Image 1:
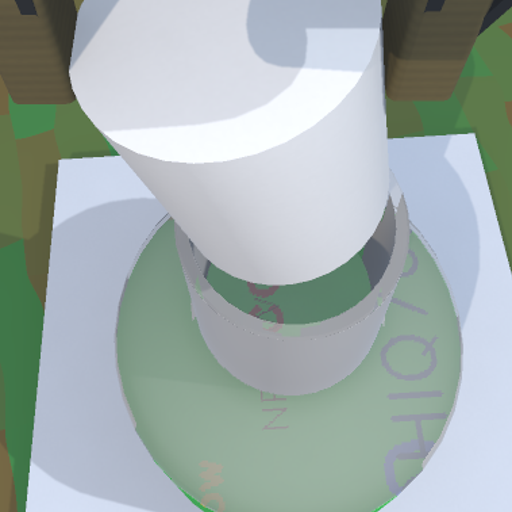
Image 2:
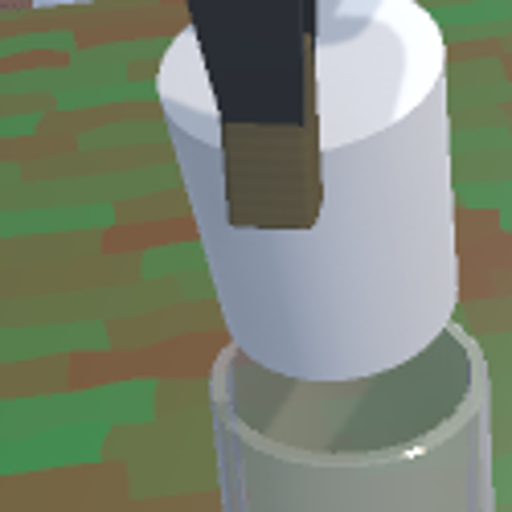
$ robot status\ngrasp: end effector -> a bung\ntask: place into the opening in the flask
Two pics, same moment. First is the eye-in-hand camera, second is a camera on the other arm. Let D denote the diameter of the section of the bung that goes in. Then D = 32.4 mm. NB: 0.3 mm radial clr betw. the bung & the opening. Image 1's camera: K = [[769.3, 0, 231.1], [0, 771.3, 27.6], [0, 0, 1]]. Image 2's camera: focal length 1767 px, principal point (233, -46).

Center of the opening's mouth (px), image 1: (290, 217)
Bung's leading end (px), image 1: (281, 179)
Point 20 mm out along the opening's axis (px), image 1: (293, 160)
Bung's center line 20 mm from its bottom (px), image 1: (253, 106)
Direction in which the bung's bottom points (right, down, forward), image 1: [0.23, 0.61, 0.76]
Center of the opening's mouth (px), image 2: (347, 373)
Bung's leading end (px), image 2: (339, 292)
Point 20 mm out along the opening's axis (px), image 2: (338, 246)
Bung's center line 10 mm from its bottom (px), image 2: (329, 235)
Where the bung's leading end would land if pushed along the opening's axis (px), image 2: (346, 380)
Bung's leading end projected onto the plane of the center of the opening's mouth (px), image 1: (280, 217)
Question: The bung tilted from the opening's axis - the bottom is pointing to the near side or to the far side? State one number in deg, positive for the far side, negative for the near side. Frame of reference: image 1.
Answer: -1
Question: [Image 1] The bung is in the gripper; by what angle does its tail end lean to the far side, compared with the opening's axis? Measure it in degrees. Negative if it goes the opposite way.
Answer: 1
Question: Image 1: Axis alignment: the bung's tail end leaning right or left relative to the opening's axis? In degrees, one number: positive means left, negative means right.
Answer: 11
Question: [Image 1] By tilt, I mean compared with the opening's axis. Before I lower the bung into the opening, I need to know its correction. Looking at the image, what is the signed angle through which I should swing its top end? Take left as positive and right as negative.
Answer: -11°
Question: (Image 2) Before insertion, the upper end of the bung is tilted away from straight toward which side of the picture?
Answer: Left
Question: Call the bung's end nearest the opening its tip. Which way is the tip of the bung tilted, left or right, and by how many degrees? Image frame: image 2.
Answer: Right, 4 degrees
